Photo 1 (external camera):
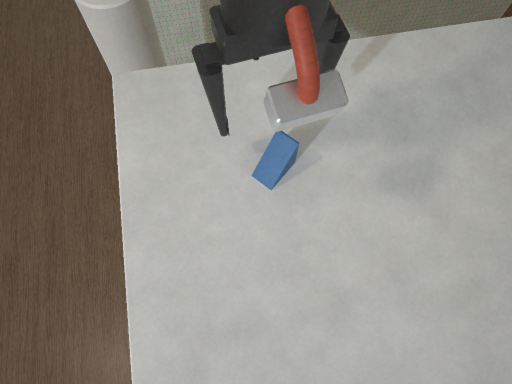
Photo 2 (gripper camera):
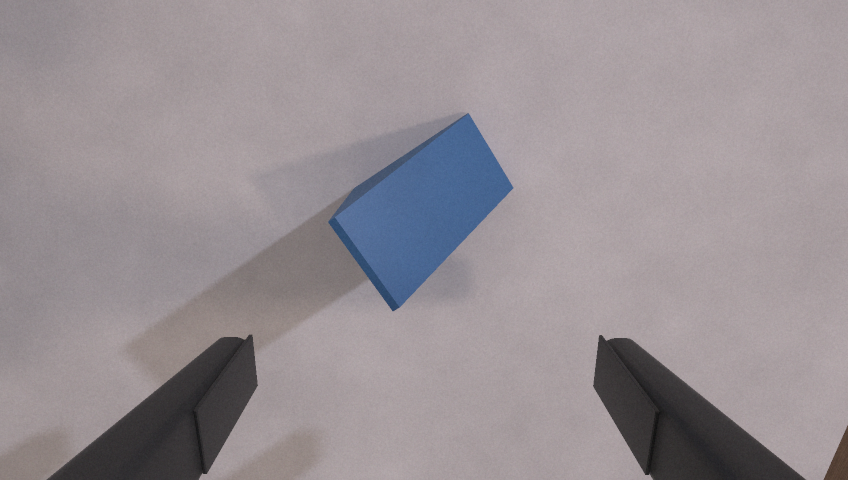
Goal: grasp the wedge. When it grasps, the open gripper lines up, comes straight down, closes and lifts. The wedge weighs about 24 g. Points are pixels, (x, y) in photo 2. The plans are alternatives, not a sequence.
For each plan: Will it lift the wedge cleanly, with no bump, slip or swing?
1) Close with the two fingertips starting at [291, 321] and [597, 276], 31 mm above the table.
No
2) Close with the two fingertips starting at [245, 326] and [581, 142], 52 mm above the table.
No
